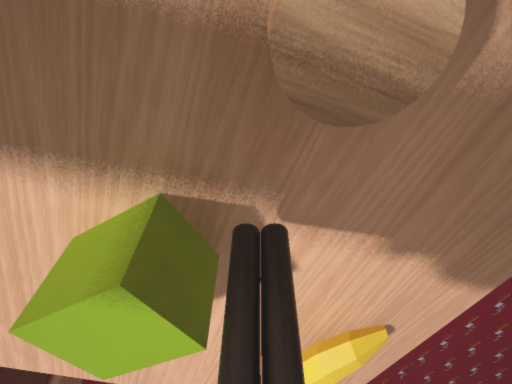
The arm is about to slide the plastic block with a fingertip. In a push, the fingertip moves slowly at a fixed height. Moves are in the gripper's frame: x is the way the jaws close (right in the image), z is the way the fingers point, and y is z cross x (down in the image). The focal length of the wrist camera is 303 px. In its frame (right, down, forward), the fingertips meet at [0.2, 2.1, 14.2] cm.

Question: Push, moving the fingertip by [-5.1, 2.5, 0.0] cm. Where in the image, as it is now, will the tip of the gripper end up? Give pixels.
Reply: [162, 271]

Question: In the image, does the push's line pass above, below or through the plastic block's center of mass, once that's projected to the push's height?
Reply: Through it

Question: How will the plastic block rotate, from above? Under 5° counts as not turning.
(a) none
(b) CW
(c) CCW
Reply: a
